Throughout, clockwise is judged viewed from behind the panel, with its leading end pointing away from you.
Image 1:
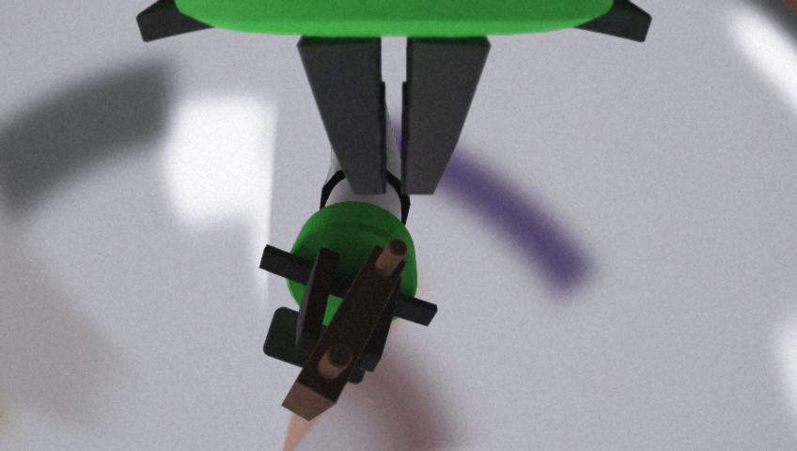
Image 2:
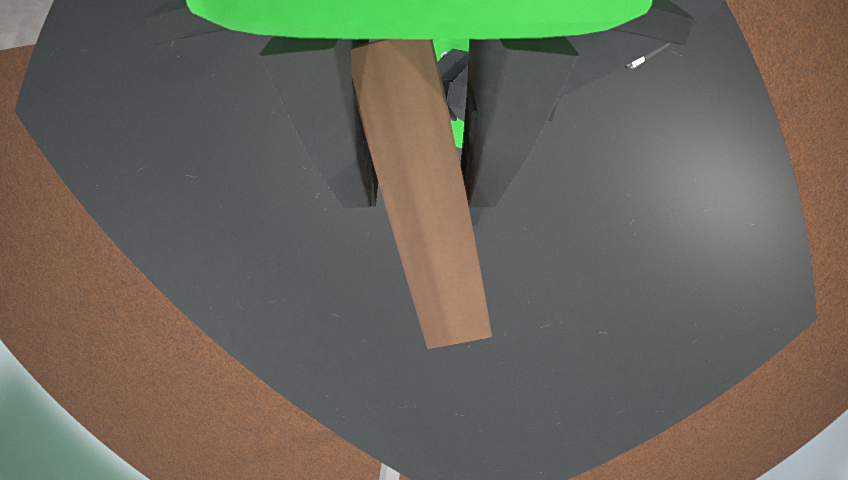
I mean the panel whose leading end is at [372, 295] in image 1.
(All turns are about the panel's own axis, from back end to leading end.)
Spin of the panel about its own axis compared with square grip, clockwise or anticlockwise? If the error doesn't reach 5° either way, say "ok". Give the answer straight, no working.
anticlockwise
